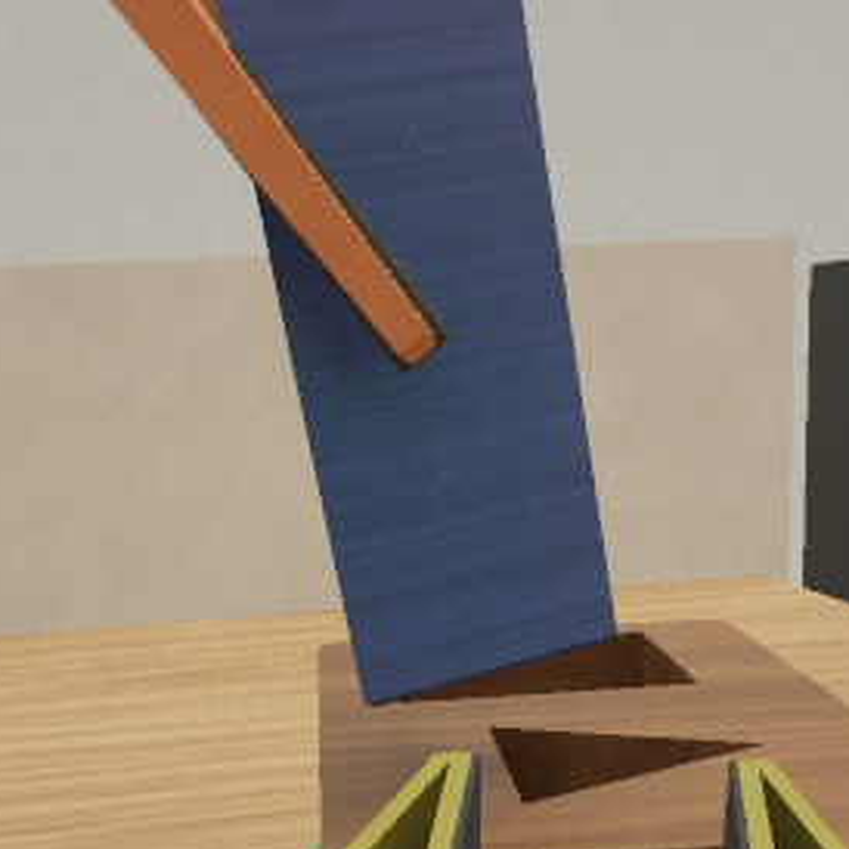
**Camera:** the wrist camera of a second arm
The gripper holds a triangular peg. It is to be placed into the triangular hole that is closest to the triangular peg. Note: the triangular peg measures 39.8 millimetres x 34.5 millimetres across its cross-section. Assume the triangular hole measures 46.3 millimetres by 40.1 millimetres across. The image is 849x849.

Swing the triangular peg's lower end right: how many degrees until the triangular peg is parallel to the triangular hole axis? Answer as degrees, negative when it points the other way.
-7.6

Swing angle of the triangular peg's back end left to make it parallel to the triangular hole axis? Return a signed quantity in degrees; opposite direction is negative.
-7.6
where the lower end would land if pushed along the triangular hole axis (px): [467, 763]
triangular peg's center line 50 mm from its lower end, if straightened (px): [443, 298]
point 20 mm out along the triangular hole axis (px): [589, 622]
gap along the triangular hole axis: 15 mm

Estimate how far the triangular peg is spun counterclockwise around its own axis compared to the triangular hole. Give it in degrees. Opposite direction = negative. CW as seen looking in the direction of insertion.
-10.5
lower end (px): [462, 666]
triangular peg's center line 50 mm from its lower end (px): [394, 304]
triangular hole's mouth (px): [592, 756]
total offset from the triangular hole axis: 19 mm
